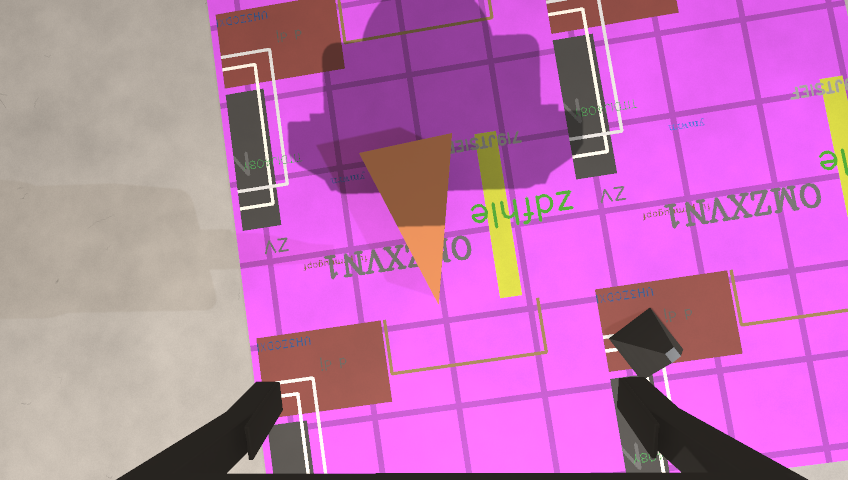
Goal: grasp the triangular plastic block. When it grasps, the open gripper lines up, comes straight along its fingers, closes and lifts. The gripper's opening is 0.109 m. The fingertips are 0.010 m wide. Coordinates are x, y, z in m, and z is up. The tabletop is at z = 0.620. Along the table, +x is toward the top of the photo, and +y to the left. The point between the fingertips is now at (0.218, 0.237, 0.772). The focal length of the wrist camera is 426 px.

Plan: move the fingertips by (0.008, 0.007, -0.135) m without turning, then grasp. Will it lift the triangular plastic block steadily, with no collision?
No.

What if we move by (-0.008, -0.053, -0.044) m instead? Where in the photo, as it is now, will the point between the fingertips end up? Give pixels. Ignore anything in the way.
(571, 382)

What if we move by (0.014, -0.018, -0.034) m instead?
(490, 333)

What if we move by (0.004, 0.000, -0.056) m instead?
(445, 346)

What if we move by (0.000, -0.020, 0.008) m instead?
(512, 403)
